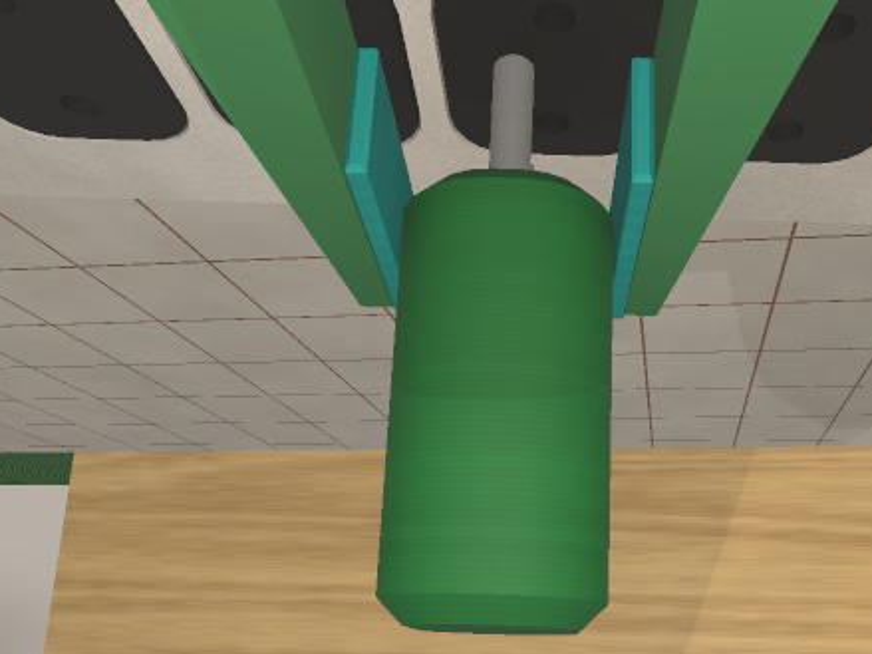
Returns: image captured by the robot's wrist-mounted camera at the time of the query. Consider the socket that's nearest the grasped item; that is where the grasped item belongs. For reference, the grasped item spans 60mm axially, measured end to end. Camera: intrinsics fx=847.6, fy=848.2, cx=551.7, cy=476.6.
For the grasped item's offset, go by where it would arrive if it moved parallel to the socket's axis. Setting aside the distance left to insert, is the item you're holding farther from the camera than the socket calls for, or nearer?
Nearer

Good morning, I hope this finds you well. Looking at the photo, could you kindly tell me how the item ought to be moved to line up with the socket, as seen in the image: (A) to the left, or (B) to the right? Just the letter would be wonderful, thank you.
B

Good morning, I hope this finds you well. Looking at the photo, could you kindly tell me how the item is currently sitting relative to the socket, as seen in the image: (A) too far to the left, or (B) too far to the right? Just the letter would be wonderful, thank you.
A
